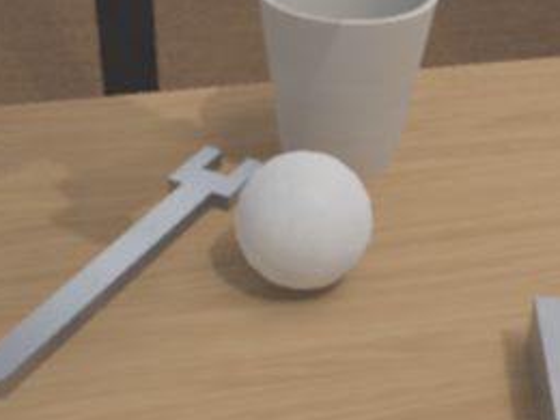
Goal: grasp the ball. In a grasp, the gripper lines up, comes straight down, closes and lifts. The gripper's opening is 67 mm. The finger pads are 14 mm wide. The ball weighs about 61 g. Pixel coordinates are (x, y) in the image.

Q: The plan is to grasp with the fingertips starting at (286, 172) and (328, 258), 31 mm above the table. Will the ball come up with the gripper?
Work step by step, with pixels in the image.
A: Way in: clear.
The fingers overlap it by 26 mm from their tips.
Width at the pads: 56 mm
Once gripped, the pads press on it about 10° from head-on.
Weight: about 61 g
Center of mass: (303, 220), 1 mm horizontally from the middle of where it's gripped
The pads can hold that.
Answer: Yes
